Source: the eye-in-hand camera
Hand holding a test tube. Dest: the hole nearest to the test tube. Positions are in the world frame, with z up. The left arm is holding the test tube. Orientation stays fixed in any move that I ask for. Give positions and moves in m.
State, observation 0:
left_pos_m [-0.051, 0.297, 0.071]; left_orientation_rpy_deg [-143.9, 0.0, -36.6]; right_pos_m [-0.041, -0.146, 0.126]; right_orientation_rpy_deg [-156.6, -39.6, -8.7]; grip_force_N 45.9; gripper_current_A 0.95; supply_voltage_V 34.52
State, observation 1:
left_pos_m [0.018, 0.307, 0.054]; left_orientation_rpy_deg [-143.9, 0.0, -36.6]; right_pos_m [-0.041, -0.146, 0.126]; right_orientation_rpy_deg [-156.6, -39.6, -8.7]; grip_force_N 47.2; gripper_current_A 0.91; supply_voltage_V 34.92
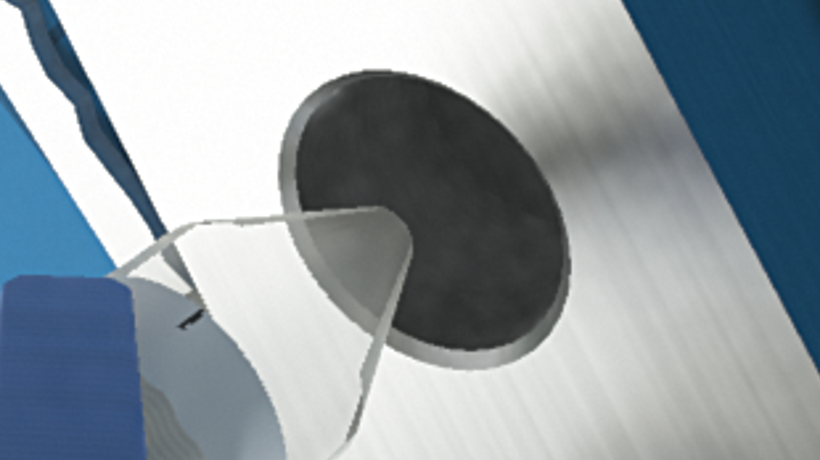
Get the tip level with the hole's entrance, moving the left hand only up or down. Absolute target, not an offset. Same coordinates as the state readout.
[0.018, 0.307, 0.051]
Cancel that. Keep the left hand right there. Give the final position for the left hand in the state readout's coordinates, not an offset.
[0.018, 0.307, 0.054]
